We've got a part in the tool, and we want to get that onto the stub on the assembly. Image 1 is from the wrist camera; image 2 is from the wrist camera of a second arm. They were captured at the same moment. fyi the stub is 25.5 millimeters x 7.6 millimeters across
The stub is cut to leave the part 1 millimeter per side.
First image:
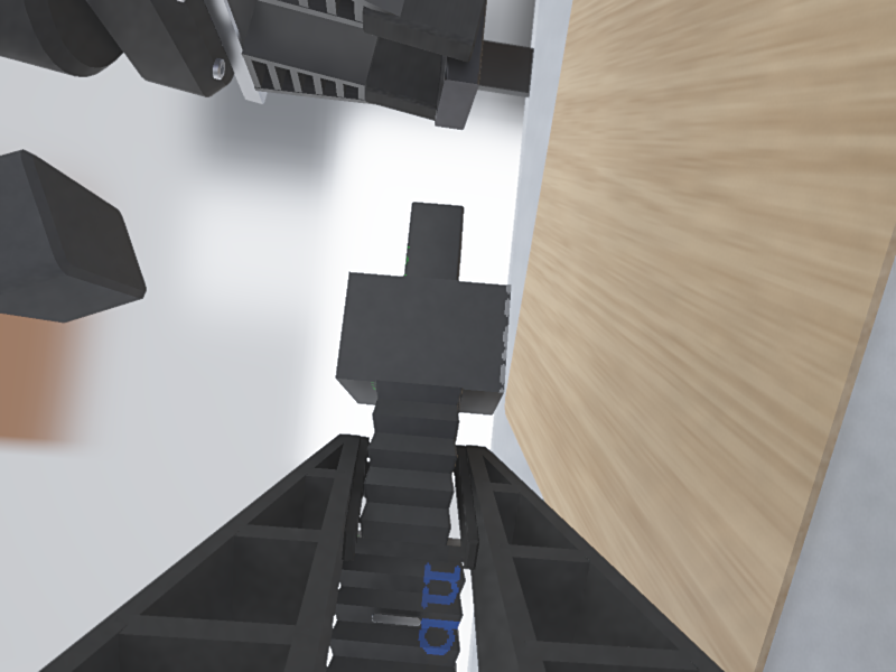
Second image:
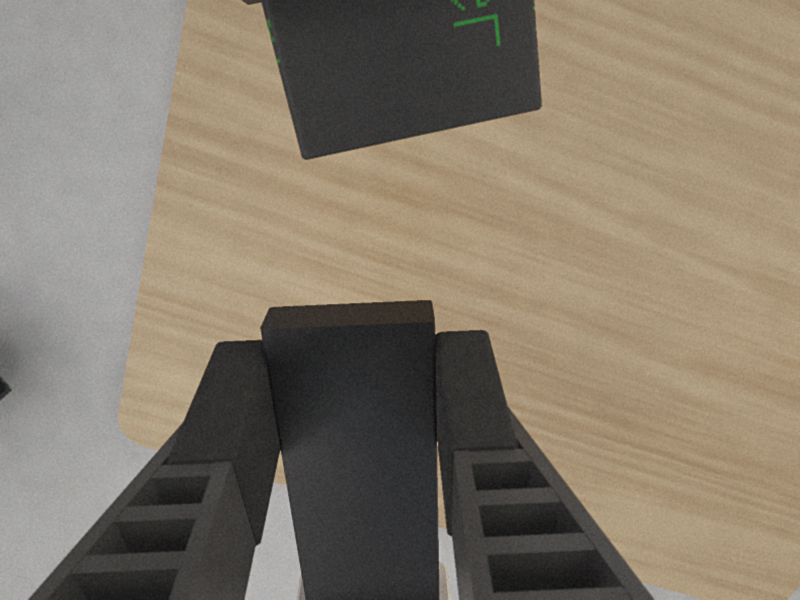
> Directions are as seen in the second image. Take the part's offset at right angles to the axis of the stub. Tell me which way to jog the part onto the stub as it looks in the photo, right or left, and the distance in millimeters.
Left, 10.9 millimeters

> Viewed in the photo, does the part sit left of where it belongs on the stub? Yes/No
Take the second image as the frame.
No

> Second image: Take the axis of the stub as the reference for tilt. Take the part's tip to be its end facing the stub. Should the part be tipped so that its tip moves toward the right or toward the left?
Its tip should move toward the left.

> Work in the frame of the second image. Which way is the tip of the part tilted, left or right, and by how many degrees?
Right, 8 degrees
